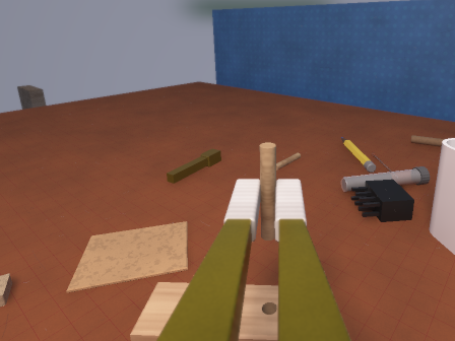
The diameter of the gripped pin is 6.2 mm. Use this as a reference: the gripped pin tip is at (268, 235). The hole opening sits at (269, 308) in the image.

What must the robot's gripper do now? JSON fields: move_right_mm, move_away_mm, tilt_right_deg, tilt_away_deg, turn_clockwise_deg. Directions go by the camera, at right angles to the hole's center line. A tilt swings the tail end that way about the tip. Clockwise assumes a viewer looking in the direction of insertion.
{"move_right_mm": 0.0, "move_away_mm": -0.1, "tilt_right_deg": 0, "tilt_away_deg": 0, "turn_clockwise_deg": 0}
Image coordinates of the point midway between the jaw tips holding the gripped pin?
(268, 188)
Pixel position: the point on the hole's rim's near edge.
(269, 314)
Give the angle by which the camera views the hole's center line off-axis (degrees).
43
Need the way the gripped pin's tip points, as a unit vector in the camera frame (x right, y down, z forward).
[0.00, 0.96, 0.28]
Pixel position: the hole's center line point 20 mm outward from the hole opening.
(268, 271)
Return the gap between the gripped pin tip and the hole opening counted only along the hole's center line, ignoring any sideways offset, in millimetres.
38
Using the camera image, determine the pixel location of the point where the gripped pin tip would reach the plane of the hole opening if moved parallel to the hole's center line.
(269, 307)
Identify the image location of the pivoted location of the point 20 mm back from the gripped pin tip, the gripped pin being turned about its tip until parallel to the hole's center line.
(268, 192)
